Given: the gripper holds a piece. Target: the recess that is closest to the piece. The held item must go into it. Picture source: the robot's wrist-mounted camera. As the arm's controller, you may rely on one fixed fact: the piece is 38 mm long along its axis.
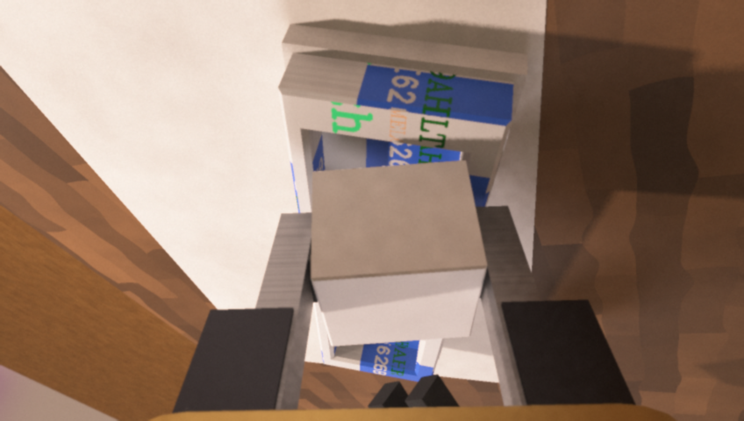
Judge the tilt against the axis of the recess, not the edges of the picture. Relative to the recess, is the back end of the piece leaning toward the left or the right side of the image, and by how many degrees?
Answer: Toward the right side, 14 degrees
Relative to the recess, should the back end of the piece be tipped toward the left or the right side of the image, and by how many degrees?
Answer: Toward the left side, 14 degrees
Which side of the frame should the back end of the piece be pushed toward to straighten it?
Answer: Left
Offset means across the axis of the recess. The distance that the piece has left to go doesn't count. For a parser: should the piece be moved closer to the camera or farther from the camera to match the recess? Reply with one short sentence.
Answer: It should be moved farther from the camera.
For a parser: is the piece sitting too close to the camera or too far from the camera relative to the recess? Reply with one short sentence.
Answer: It is too close to the camera.
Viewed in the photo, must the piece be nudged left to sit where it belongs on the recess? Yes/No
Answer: Yes
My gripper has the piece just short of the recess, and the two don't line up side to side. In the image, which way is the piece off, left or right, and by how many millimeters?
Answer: Right, 4.2 mm
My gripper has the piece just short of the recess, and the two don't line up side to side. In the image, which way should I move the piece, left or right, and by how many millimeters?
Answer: Left, 4.2 mm
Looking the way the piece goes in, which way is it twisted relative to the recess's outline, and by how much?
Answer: Counterclockwise, 4°
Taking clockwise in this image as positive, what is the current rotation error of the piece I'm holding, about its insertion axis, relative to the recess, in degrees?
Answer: -4°
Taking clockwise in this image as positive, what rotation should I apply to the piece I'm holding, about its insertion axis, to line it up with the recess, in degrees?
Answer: +4°
